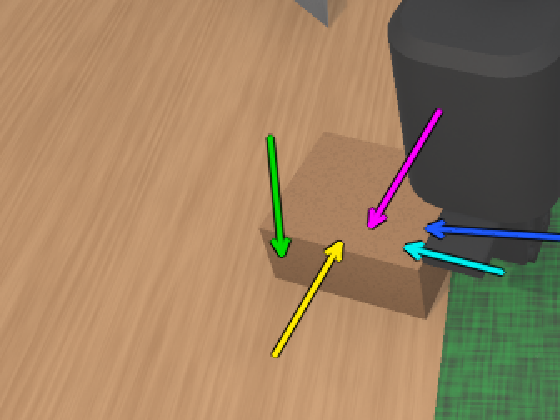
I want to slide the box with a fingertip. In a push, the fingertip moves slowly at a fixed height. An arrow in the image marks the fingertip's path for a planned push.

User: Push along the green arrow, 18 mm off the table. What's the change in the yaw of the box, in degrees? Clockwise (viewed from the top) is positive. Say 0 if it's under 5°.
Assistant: -20
